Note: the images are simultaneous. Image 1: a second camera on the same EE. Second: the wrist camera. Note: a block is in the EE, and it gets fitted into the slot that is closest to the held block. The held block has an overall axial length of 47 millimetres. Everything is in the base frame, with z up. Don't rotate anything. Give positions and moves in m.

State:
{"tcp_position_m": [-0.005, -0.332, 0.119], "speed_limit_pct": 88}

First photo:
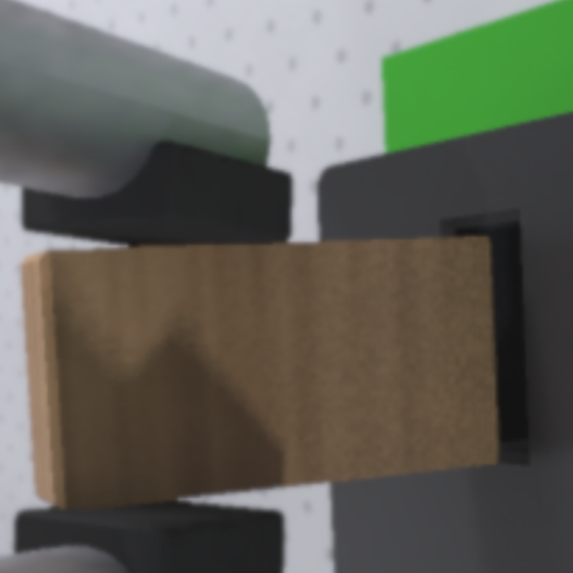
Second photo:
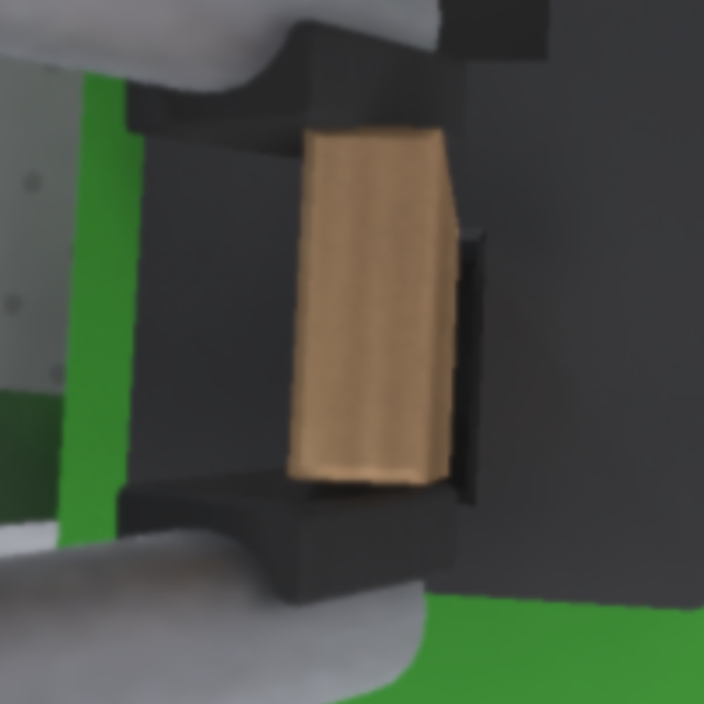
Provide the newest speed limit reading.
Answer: 88%
